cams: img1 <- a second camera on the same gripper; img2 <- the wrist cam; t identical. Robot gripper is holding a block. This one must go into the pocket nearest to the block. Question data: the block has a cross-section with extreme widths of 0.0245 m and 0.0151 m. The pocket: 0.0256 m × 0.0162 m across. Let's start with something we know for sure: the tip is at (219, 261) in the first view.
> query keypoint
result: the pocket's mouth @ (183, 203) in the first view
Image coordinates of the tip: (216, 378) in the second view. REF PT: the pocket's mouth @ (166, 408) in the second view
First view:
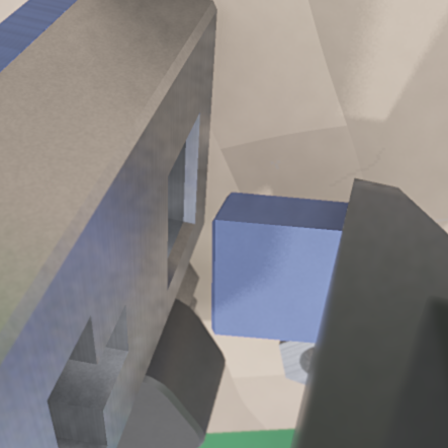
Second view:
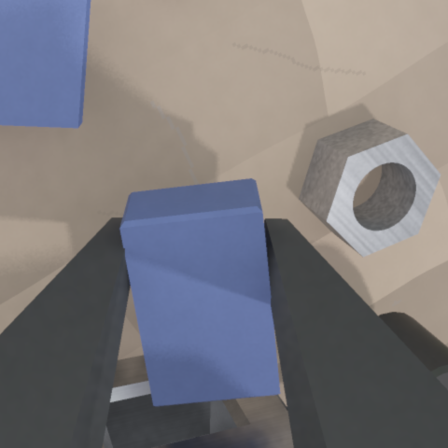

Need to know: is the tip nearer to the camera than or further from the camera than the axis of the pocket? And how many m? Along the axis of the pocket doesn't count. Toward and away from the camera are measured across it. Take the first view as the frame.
Further, 0.0032 m
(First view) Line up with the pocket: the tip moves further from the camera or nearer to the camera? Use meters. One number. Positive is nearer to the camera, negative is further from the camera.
0.0032
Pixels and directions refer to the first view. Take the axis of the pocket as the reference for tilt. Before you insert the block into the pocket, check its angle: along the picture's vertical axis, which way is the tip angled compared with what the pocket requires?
Down
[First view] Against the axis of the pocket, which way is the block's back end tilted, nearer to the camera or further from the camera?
Nearer
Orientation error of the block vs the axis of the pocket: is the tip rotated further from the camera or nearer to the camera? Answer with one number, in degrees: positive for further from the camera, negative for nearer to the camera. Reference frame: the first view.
4
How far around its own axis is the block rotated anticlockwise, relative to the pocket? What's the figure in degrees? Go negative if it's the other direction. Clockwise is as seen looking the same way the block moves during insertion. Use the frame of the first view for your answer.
-19
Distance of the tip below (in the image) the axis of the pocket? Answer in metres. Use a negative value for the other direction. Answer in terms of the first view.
0.0098
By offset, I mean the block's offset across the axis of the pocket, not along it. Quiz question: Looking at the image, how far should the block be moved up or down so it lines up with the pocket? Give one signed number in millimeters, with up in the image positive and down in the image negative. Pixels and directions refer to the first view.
+9.8 mm
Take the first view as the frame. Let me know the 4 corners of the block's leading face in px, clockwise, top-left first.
(226, 196), (225, 294), (211, 328), (211, 222)
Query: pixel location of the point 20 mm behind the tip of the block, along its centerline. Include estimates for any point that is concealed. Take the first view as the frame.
(318, 270)
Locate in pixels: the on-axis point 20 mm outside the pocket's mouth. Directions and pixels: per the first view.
(283, 224)
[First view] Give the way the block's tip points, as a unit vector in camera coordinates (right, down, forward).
[-1.00, -0.09, -0.02]
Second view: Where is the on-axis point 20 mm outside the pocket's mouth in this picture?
(165, 327)
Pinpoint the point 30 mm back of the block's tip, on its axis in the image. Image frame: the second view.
(197, 247)
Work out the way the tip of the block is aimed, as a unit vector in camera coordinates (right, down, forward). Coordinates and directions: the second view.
[0.13, 0.92, 0.38]
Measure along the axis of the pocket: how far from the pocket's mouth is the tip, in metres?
0.0088 m
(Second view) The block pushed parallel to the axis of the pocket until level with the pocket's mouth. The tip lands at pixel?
(215, 413)
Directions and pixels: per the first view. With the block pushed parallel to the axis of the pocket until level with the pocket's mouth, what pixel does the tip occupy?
(175, 252)
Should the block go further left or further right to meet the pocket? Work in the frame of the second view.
left
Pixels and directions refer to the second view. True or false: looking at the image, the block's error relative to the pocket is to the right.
True
